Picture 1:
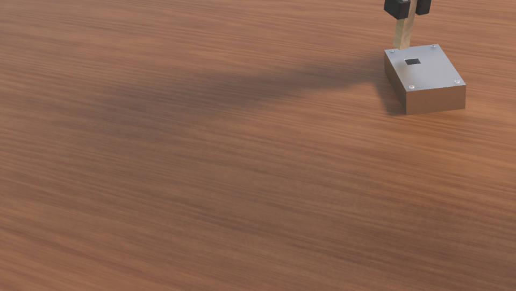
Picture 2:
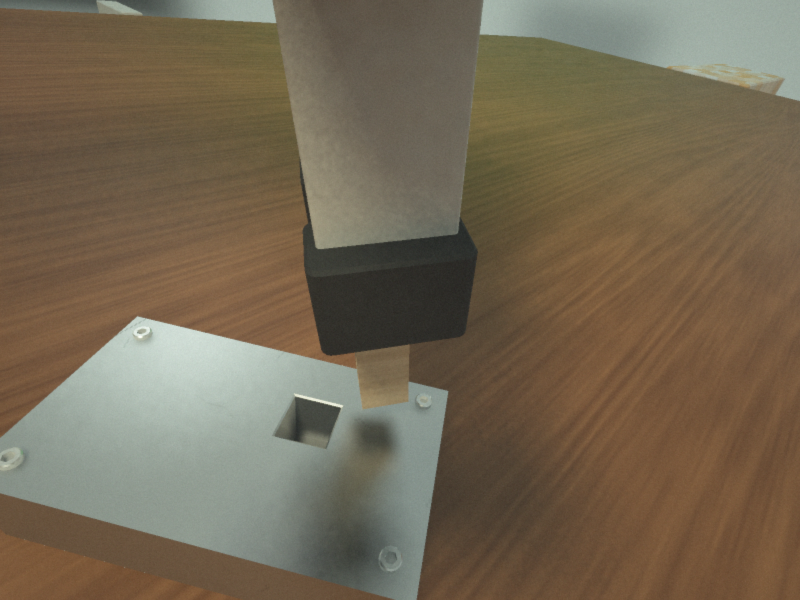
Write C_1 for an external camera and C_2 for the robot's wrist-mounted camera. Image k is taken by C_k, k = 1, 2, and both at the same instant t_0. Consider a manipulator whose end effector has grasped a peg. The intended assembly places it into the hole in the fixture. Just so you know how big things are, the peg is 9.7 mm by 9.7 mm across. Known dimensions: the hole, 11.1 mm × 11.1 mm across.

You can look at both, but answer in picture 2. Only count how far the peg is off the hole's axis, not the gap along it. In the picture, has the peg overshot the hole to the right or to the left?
It has overshot to the right.
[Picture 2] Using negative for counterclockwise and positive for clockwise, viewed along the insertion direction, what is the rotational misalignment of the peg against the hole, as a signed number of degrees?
-23°
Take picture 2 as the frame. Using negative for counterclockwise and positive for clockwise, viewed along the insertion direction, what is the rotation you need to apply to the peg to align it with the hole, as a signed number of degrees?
+23°
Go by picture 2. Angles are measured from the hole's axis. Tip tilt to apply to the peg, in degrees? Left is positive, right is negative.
+8°
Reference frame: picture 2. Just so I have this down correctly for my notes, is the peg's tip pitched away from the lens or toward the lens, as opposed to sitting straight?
Away
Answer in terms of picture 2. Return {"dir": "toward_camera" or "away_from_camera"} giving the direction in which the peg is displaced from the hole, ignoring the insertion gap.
{"dir": "away_from_camera"}
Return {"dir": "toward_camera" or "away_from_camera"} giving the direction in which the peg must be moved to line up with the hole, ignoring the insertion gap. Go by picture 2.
{"dir": "toward_camera"}
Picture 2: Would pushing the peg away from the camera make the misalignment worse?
Yes
